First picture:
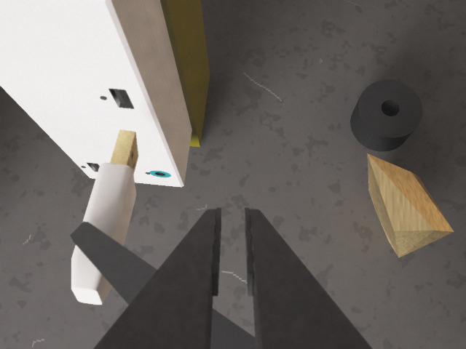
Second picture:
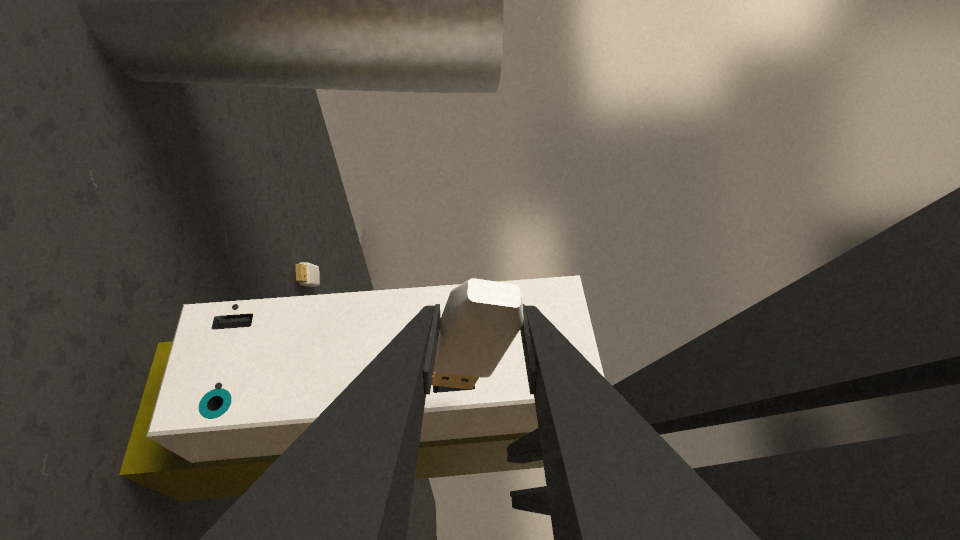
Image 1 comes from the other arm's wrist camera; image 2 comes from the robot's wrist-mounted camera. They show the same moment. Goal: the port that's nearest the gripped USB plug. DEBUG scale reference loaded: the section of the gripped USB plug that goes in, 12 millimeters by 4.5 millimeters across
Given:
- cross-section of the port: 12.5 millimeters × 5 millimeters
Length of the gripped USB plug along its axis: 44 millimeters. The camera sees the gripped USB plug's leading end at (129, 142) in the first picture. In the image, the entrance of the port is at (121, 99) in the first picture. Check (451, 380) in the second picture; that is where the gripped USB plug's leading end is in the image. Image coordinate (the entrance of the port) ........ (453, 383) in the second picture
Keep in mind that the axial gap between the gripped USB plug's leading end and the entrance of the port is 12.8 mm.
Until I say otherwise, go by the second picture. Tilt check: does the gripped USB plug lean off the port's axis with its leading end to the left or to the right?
Left
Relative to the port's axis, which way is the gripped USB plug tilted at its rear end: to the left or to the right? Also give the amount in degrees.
14 degrees right
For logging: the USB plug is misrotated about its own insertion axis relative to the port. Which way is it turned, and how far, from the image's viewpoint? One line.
clockwise 5 degrees
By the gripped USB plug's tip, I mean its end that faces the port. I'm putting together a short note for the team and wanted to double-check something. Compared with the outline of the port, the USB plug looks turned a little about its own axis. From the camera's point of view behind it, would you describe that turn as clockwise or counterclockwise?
Clockwise
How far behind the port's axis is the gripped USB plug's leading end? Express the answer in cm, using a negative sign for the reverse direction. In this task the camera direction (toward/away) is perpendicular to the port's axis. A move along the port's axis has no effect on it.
-0.4
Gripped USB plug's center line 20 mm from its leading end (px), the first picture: (112, 205)
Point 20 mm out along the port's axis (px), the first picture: (109, 165)
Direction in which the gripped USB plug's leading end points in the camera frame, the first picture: [0.11, -0.84, 0.53]
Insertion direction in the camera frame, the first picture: [0.11, -0.95, 0.30]
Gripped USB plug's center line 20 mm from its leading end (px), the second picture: (467, 346)
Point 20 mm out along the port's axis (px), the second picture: (450, 354)
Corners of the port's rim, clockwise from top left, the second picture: (432, 377), (473, 373), (475, 389), (433, 393)
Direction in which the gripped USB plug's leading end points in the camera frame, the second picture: [-0.25, 0.58, 0.78]
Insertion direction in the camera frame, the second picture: [0.00, 0.57, 0.82]
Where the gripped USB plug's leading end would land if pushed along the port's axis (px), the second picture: (453, 397)
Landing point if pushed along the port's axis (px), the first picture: (137, 101)
